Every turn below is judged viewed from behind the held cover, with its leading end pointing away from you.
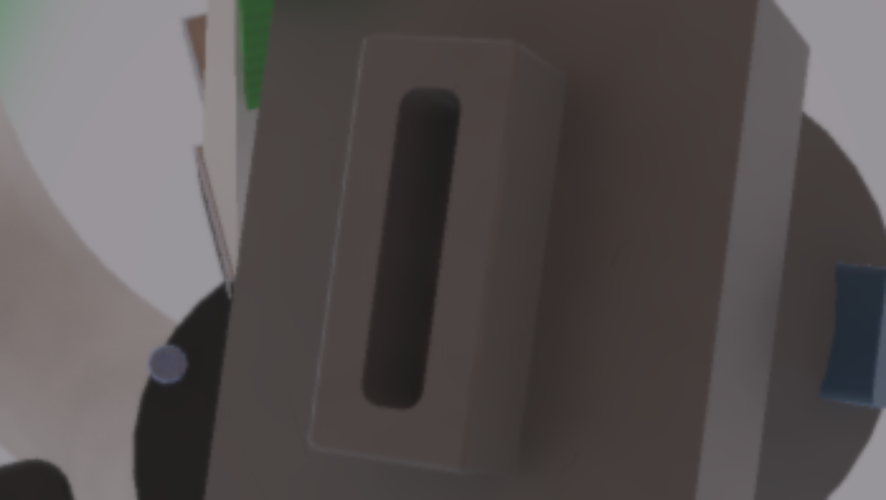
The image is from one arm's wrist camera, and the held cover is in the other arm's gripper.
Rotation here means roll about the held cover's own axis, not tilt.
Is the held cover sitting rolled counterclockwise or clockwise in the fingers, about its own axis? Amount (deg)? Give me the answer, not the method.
24 degrees counterclockwise

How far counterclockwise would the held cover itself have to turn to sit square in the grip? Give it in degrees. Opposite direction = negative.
-24

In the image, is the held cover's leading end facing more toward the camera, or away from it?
toward
